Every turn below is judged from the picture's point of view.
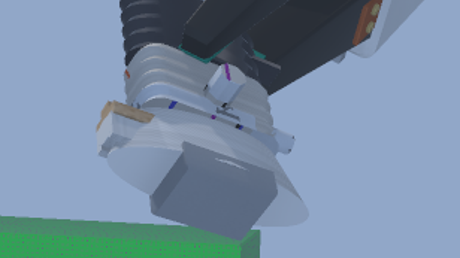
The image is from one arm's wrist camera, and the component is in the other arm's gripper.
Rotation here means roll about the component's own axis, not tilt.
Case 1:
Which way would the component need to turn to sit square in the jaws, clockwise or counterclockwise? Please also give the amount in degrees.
Counterclockwise, 20°
